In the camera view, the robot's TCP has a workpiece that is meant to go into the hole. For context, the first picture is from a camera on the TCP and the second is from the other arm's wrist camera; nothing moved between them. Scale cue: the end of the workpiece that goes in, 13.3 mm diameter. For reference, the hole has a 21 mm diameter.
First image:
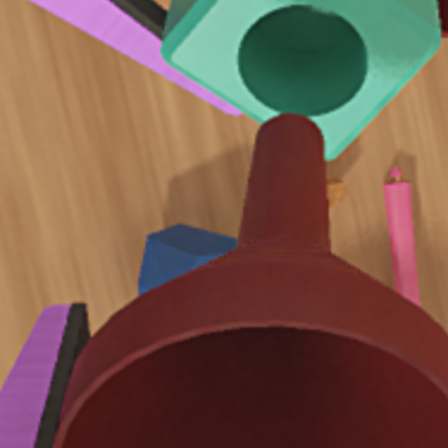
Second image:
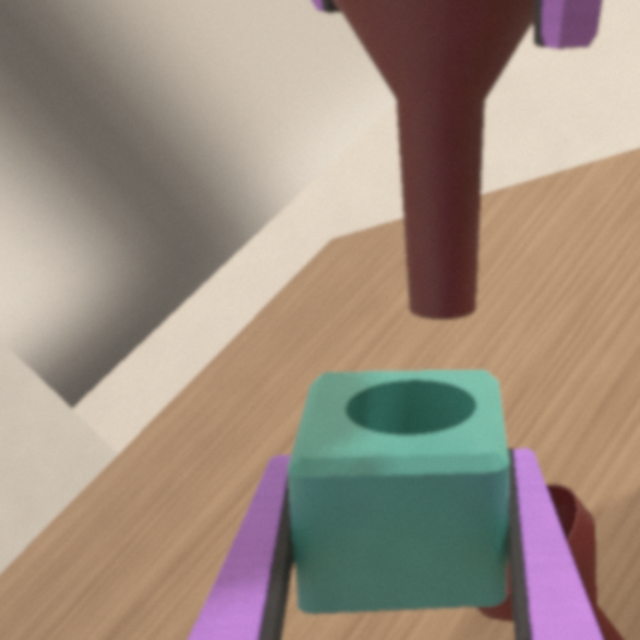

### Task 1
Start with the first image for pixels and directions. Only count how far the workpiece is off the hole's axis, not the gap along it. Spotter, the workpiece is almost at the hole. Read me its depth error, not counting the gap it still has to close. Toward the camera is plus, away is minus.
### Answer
-5.3 mm
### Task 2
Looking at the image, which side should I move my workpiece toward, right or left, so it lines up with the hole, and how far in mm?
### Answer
Right, 1.5 mm
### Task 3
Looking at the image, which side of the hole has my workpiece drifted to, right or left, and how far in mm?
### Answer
Left, 1.5 mm
